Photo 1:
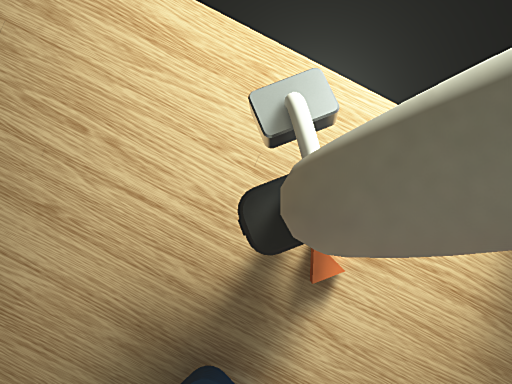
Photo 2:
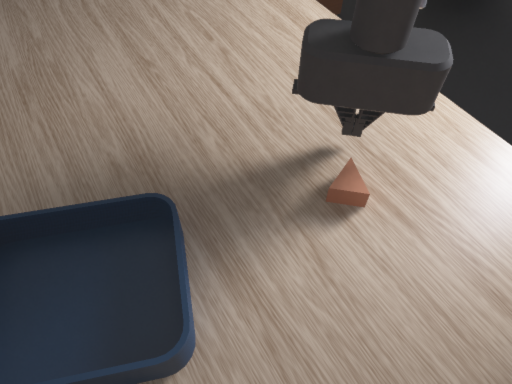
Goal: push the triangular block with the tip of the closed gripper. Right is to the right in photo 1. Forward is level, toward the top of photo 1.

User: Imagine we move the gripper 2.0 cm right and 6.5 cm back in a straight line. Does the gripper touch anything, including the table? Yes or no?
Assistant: Yes
